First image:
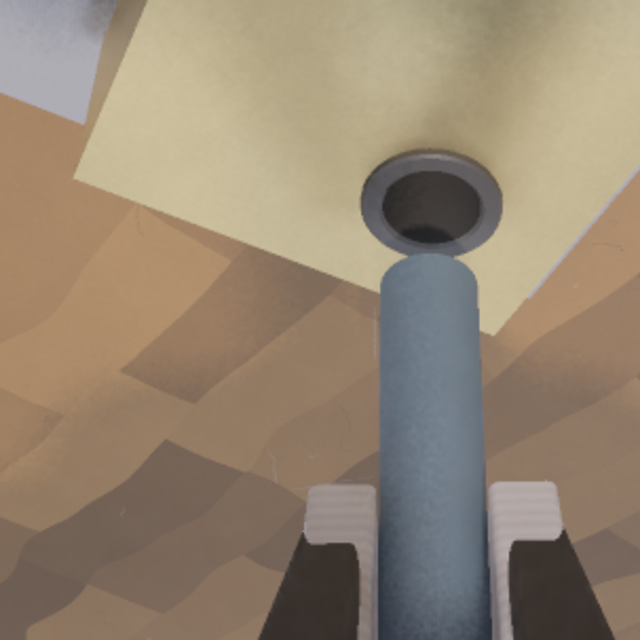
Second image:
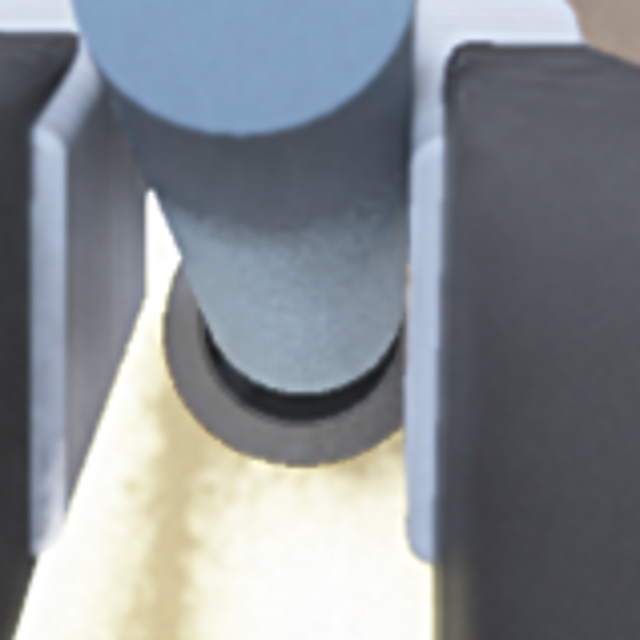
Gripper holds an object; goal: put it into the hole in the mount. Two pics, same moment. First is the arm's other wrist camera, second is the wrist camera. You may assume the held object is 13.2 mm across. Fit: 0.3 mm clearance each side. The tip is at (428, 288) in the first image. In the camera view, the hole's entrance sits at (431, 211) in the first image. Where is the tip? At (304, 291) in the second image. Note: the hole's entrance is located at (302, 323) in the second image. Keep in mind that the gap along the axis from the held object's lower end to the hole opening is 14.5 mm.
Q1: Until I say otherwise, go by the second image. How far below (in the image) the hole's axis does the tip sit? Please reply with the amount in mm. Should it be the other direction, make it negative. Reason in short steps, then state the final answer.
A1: Tip at (304, 291), hole at (302, 323)
Gap along the axis ≈ 14.5 mm
Pushed straight in, it lands at (302, 324)
Its miss has a component of 1.0 px toward the bottom of the picture
Scale that way ≈ 14.11 px/mm
Offset = 1.0 / 14.11 = 0.1 mm
Answer: 0.1
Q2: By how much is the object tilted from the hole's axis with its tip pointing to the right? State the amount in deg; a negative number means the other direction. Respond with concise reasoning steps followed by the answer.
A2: Tip at (304, 291)
50 mm back along its center line: (272, 123)
If it were straight, that would be at (314, 123)
The difference has a component of 41.7 px to the left
At about 21.23 px/mm, that's 41.7 / 21.23 = 2.0 mm
Its back end leans asin(2.0 / 50) = 2° that way, so its tip points to the right
Answer: 2
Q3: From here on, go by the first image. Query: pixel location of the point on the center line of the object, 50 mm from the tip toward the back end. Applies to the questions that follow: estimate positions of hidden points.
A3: (434, 608)
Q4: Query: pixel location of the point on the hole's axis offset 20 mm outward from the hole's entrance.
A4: (427, 319)
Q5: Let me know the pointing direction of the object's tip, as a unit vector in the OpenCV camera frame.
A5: [-0.02, -0.85, 0.53]
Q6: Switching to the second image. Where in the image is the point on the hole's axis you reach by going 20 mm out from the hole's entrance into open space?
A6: (305, 276)
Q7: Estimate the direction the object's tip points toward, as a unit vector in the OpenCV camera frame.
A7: [0.00, 0.26, 0.97]
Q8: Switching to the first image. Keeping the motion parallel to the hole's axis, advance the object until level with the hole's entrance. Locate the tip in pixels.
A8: (431, 210)
